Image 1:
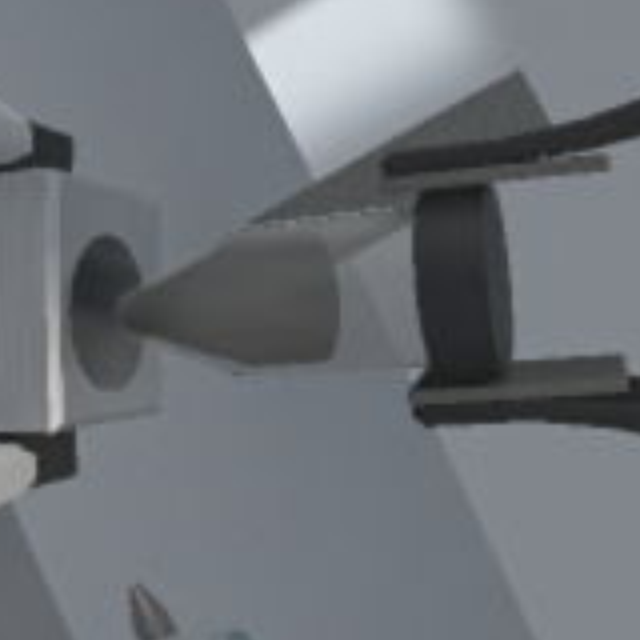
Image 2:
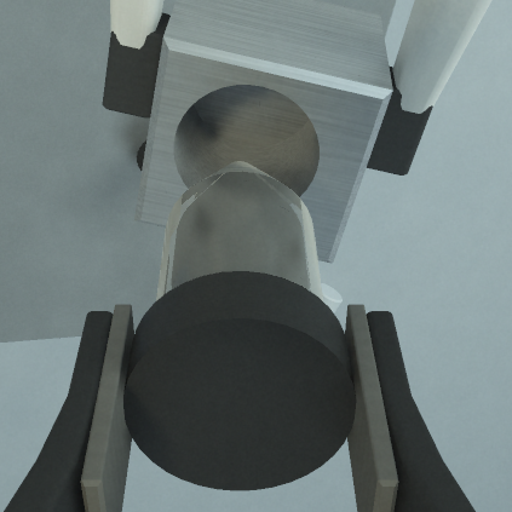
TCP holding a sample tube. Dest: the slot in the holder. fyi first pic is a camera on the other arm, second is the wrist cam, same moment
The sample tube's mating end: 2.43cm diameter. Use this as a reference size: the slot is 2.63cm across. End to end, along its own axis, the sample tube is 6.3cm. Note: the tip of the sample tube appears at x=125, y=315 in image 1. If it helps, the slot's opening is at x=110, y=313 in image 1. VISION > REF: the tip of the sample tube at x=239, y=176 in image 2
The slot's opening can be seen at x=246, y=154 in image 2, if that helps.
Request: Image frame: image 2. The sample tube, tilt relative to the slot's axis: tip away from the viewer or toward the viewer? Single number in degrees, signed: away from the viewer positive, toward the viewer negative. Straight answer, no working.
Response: 3
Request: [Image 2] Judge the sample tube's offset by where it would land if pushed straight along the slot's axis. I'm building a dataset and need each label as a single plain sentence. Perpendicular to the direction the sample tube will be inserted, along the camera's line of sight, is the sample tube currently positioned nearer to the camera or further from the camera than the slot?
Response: It is positioned further from the camera.
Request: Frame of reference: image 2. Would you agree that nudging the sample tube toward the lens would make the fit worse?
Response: No
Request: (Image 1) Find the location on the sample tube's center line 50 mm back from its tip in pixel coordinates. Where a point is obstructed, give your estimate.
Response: x=414, y=286
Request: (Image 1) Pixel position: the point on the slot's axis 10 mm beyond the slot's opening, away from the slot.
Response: x=164, y=311
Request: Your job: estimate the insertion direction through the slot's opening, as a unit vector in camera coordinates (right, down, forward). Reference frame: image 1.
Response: [-0.97, 0.01, 0.23]
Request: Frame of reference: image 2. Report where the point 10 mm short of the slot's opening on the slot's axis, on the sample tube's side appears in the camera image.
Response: x=242, y=182
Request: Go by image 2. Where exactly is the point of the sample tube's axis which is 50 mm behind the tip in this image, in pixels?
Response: x=239, y=346
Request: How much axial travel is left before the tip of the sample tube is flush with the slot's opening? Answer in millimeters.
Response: 0.4 mm
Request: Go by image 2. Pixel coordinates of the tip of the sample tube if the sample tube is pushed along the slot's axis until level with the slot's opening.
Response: x=239, y=175
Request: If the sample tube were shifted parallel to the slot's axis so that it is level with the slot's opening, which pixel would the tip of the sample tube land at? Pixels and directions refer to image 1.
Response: x=123, y=315
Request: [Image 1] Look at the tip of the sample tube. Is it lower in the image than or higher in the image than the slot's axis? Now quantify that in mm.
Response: lower, 0.4 mm
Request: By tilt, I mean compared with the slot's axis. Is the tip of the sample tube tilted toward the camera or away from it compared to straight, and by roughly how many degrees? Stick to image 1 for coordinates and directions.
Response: Away from the camera, 3°
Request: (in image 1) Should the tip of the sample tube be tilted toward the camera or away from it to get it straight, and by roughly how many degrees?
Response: Toward the camera, 3°
